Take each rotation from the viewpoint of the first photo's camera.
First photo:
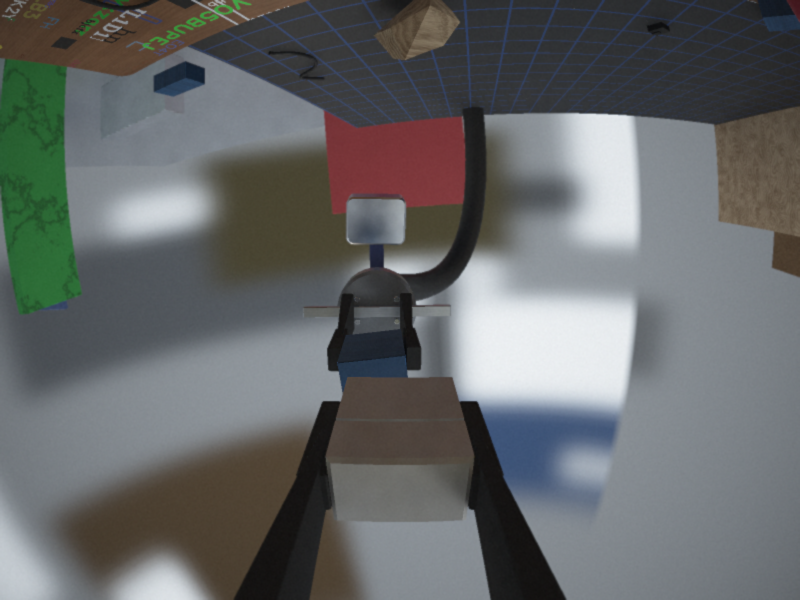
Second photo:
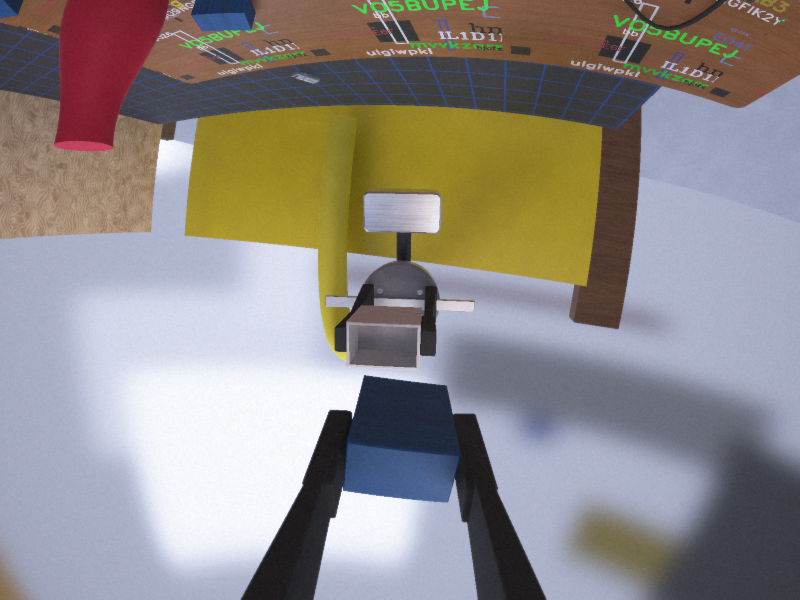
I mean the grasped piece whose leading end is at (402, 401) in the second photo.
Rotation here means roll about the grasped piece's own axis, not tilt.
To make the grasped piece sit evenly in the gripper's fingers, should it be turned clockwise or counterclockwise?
clockwise

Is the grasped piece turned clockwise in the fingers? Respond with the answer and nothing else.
no

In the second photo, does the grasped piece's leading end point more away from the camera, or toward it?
away
